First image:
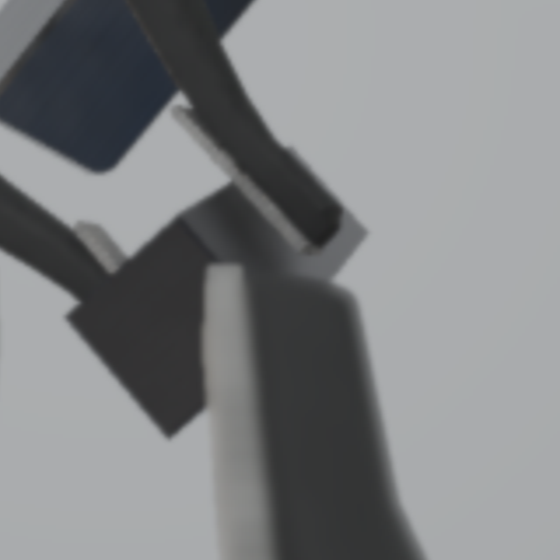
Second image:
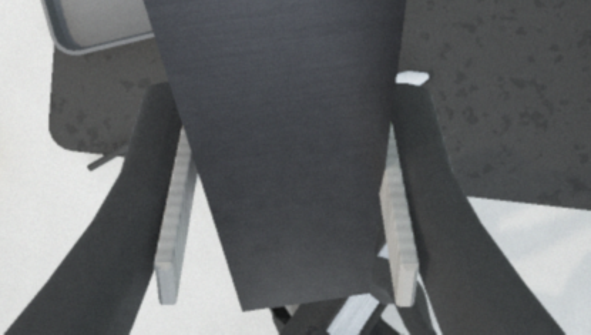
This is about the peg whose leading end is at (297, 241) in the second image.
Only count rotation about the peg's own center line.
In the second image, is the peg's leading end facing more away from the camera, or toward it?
Away
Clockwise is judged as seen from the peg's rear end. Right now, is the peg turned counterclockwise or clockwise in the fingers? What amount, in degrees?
Counterclockwise, 7 deg
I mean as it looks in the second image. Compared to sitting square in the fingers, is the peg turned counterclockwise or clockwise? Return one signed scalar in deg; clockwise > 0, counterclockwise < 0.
-7
